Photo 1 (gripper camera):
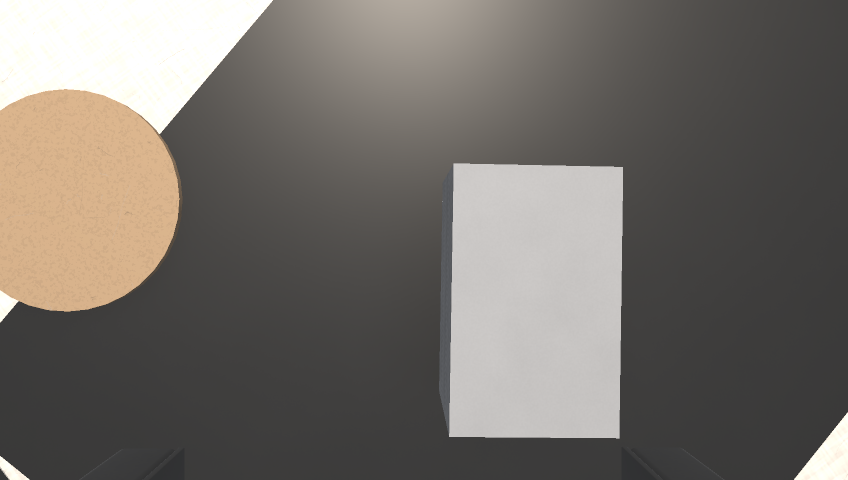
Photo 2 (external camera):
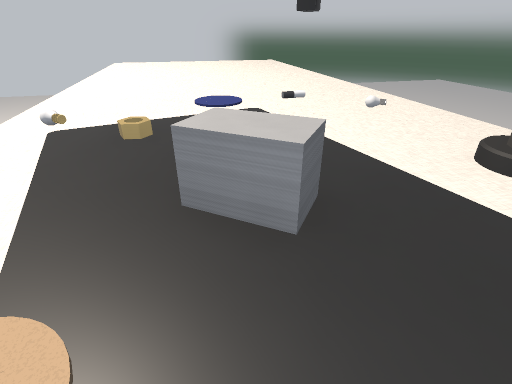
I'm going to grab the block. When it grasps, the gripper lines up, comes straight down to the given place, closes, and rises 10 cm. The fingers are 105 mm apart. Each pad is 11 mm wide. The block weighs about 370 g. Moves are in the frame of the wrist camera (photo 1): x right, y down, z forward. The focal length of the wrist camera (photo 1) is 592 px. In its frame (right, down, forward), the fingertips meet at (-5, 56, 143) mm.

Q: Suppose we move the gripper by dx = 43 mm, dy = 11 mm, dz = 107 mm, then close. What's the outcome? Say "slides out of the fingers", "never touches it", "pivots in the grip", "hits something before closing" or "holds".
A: holds

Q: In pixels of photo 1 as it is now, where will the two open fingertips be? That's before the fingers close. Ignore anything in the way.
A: (391, 397) and (639, 397)

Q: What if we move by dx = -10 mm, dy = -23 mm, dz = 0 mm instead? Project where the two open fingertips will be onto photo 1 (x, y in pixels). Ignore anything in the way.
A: (144, 374) and (581, 375)

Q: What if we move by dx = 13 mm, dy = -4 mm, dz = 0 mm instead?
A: (240, 455) and (675, 454)
